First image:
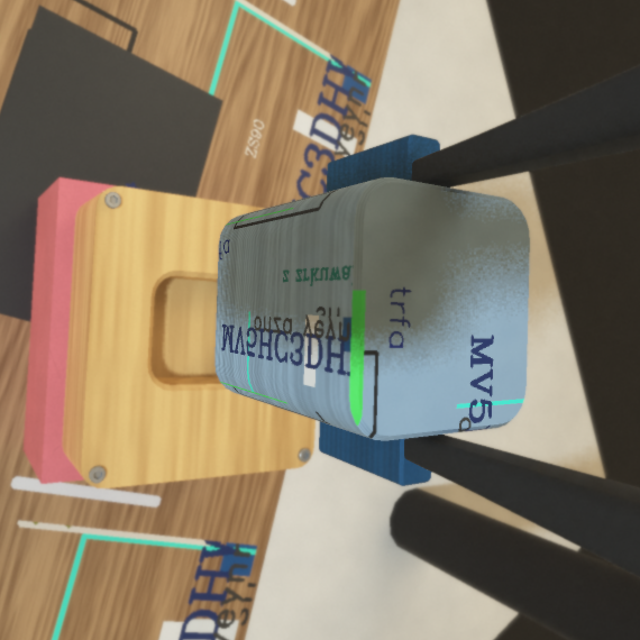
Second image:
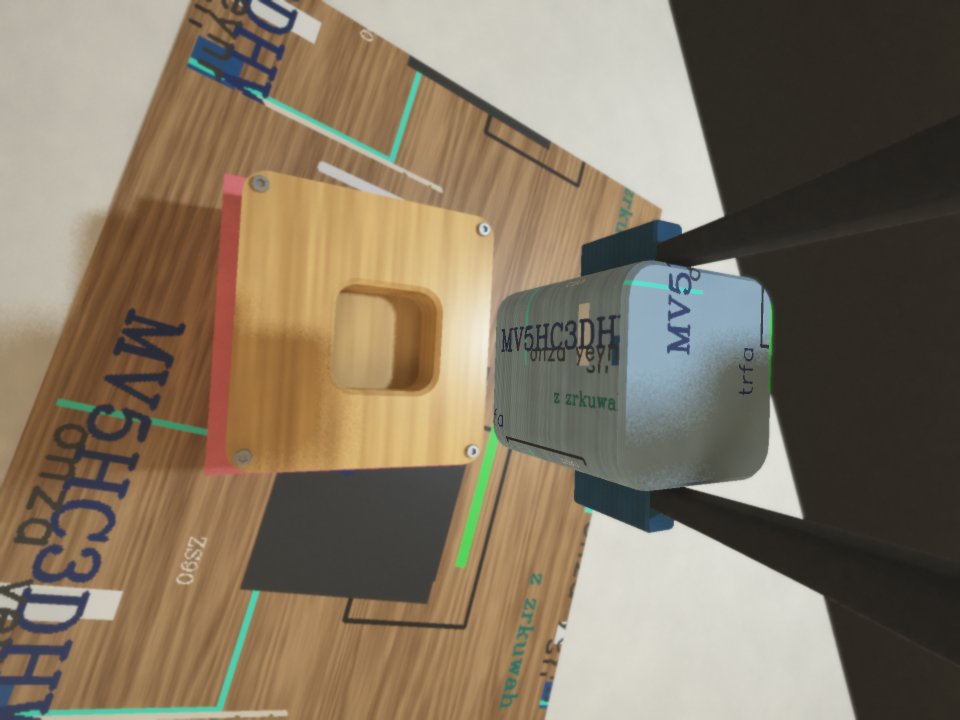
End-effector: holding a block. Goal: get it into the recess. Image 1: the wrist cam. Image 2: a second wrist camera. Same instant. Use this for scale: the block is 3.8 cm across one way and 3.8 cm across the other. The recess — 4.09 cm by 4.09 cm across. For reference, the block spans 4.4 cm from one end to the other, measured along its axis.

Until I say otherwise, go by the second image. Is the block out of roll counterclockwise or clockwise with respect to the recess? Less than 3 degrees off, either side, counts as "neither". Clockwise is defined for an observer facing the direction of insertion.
neither
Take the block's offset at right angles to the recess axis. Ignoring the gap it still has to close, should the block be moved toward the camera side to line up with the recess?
Yes
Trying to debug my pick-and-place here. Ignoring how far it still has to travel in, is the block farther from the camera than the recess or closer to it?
Farther
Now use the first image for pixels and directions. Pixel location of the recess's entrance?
[205, 331]
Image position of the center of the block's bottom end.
[290, 305]
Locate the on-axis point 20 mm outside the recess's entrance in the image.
[229, 334]
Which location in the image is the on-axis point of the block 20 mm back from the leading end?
[349, 307]
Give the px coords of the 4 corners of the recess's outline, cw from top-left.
[157, 274], [254, 281], [249, 384], [151, 386]
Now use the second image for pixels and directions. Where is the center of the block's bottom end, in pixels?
[559, 372]
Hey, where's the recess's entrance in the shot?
[388, 338]
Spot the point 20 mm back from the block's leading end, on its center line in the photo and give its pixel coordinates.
[612, 374]
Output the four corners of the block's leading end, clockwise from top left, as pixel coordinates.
[498, 294], [616, 307], [612, 441], [493, 446]
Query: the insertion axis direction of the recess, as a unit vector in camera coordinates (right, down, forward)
[-0.46, 0.00, 0.89]
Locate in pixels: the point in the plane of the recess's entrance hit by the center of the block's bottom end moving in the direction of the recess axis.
[435, 368]
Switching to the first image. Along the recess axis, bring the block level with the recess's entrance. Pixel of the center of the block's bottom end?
[155, 301]
